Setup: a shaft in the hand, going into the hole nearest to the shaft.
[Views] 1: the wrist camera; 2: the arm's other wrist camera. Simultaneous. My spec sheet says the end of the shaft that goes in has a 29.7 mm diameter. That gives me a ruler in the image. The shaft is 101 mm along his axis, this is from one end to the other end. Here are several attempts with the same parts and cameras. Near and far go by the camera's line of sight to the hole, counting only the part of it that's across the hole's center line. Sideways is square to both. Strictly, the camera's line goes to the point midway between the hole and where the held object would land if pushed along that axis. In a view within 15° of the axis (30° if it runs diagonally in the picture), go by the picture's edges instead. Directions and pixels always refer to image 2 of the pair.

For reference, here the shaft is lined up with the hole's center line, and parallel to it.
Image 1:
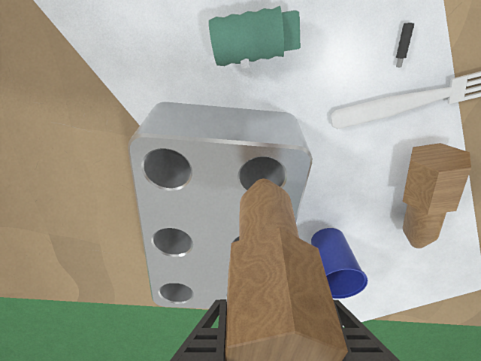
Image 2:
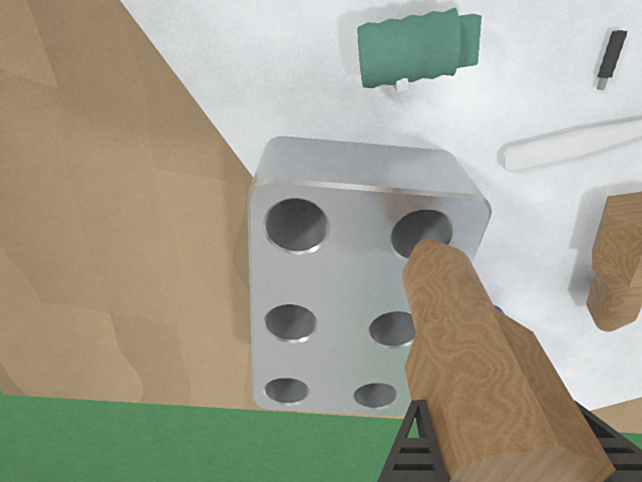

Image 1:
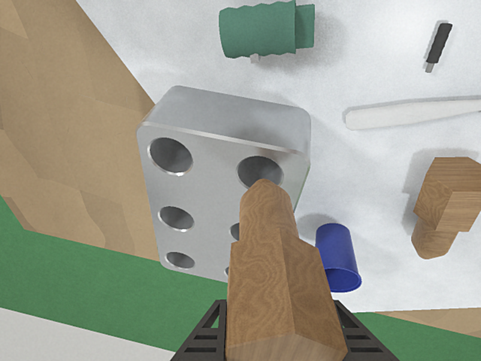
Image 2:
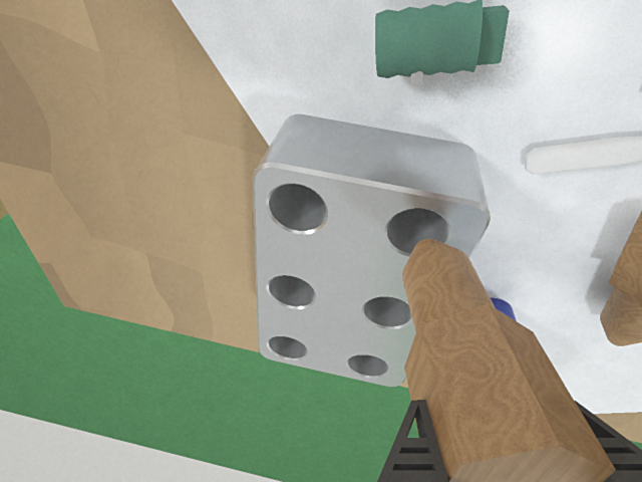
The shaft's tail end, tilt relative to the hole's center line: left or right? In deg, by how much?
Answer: 12° right
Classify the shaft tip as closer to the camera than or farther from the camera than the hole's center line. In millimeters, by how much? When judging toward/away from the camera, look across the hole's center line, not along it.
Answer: 1.5 mm closer
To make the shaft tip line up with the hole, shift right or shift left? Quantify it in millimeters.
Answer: 4.5 mm left
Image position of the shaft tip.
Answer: (427, 249)
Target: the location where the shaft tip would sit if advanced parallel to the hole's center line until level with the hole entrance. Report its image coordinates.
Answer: (426, 231)

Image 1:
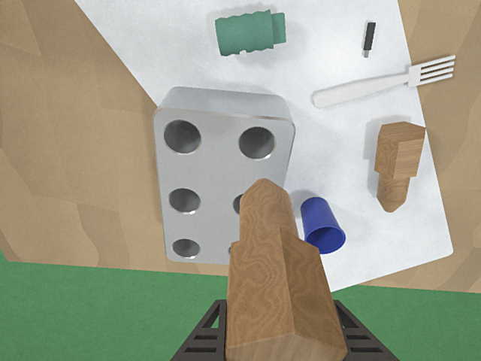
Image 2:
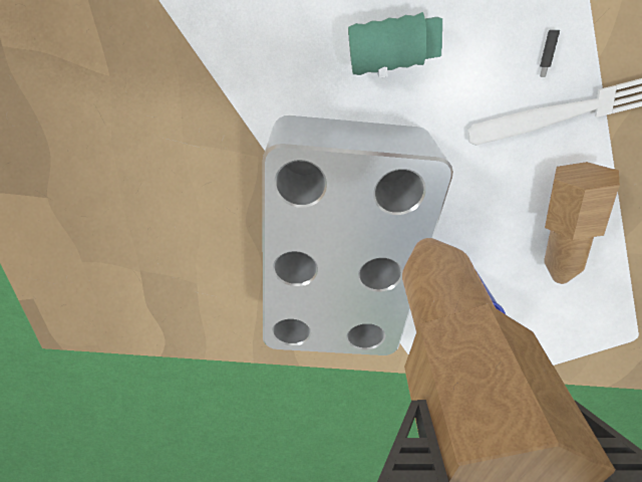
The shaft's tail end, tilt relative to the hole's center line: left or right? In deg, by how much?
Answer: 0°
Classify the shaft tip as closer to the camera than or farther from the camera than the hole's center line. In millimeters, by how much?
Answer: 5.2 mm closer
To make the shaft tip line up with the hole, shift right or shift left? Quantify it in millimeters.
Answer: 3.5 mm left
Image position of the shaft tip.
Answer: (427, 248)
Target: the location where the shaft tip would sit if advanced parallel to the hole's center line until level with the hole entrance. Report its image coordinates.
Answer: (402, 183)

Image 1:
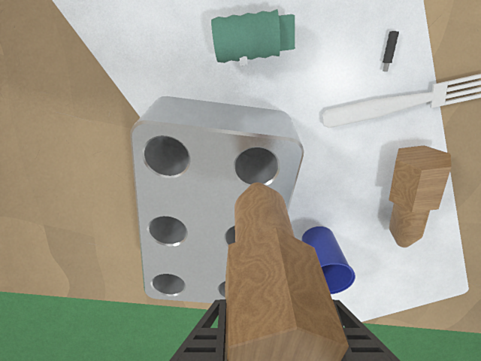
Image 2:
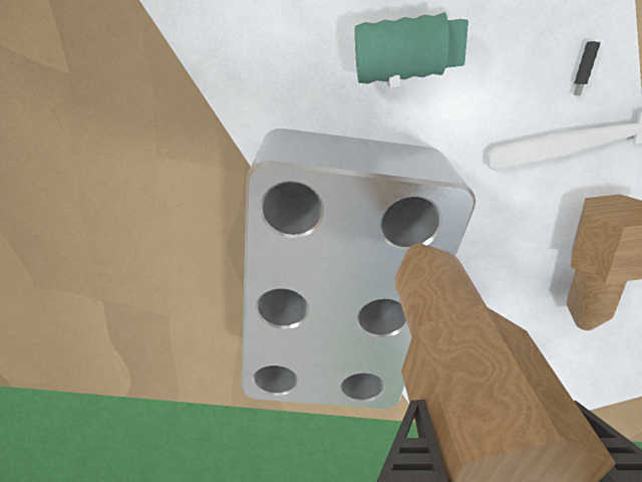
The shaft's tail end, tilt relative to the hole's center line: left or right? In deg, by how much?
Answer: 2° right
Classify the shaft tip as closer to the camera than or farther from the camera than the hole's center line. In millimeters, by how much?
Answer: 2.8 mm farther
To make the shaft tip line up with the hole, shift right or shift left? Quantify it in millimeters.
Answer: 2.0 mm right
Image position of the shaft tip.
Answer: (418, 254)
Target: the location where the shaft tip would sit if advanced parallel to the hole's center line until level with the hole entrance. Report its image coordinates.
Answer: (408, 229)

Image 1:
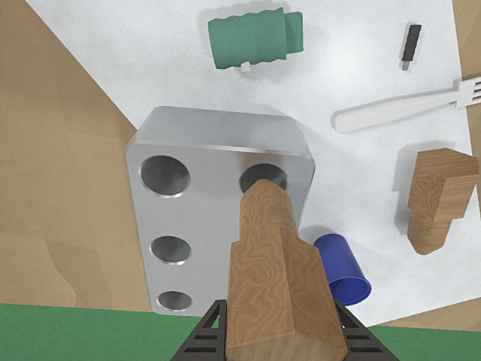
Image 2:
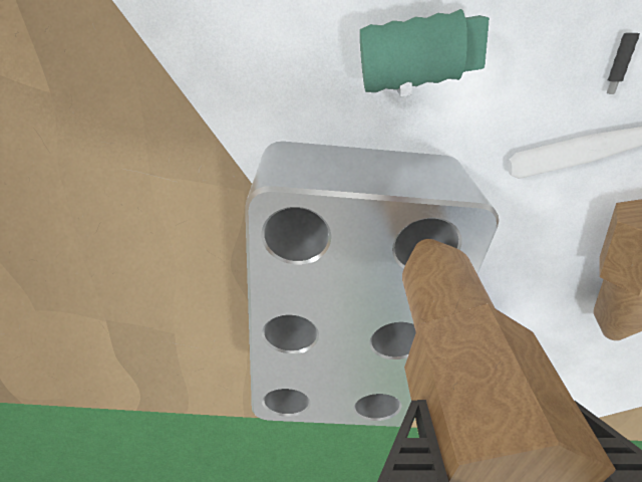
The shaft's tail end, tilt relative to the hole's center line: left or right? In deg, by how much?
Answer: 0°
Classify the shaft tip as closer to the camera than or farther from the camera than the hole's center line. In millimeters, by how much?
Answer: 0.2 mm closer
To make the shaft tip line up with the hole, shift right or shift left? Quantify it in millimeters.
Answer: 0.3 mm right
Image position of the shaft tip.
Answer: (427, 249)
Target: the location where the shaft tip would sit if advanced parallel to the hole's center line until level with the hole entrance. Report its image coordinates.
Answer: (426, 246)

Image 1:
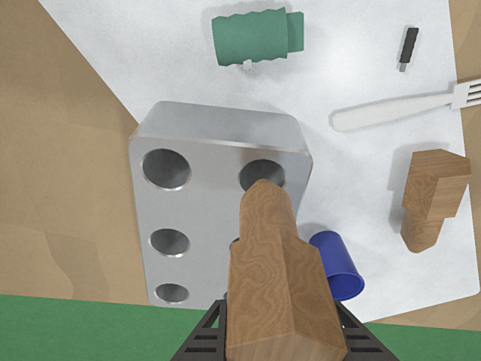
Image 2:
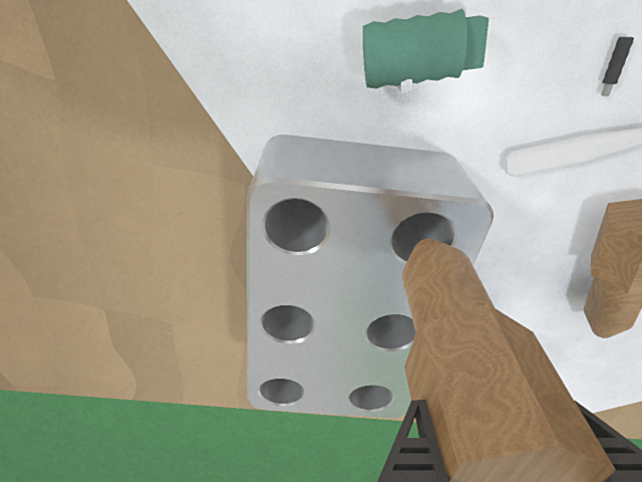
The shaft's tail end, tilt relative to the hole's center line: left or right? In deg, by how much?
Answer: 0°
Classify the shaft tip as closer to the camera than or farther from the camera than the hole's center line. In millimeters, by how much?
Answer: 0.2 mm closer
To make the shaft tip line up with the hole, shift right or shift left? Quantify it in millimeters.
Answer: 0.3 mm left
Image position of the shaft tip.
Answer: (427, 249)
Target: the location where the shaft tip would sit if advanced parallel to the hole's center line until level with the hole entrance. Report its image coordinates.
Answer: (423, 239)
